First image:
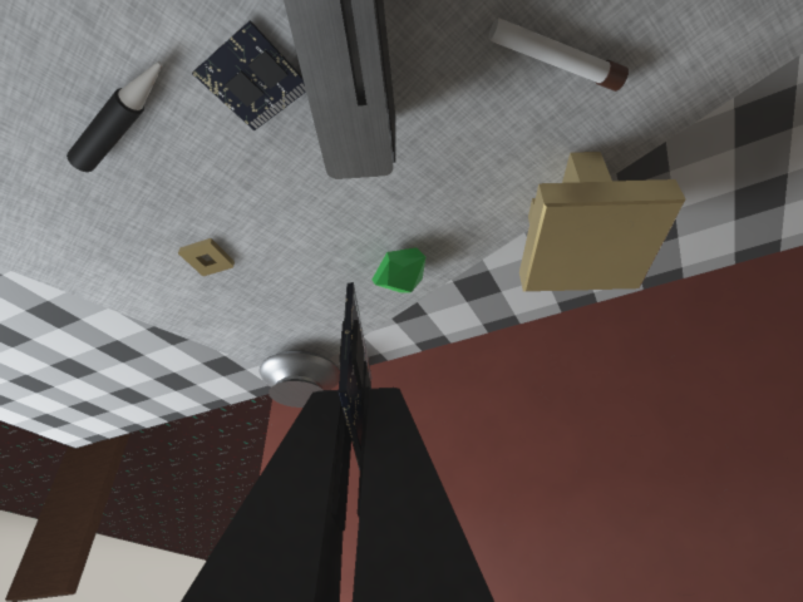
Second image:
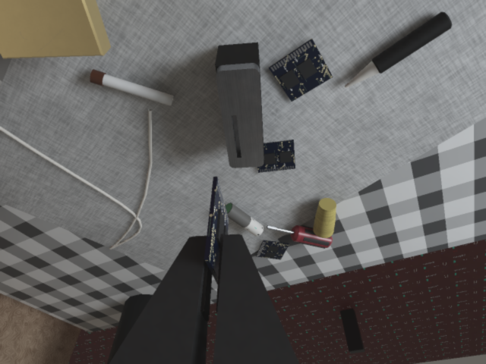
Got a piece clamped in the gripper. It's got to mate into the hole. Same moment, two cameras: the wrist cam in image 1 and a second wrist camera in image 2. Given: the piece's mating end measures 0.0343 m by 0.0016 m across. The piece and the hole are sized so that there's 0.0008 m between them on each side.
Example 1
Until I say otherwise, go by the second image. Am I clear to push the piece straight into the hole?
No. Tilt the piece's tail end 11.3 degrees nearer to the camera, pivoting on its leading end. Move the piece 6 mm to the right and 30 mm further from the camera. Then push it straight in.
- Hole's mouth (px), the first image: [353, 53]
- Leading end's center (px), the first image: [360, 333]
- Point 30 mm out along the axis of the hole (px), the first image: [348, 106]
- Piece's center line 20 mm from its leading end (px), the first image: [357, 395]
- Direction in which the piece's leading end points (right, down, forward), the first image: [-0.04, -0.65, 0.76]
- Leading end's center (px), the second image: [221, 199]
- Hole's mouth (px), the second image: [236, 137]
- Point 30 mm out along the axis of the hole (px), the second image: [235, 166]
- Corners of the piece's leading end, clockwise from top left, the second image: [213, 176], [217, 176], [228, 218], [225, 218]
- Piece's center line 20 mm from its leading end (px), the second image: [218, 243]
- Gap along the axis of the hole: 86 mm
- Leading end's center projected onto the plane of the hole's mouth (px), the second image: [229, 98]
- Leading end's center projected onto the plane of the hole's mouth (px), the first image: [371, 136]
